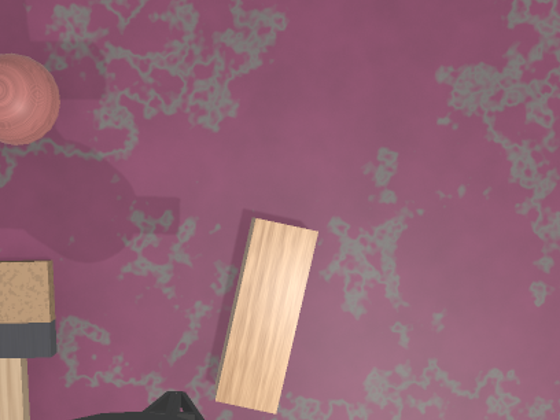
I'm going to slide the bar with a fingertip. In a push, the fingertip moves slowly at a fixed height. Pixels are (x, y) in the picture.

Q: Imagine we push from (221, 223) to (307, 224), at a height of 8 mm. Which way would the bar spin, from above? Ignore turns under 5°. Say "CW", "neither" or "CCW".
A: CW
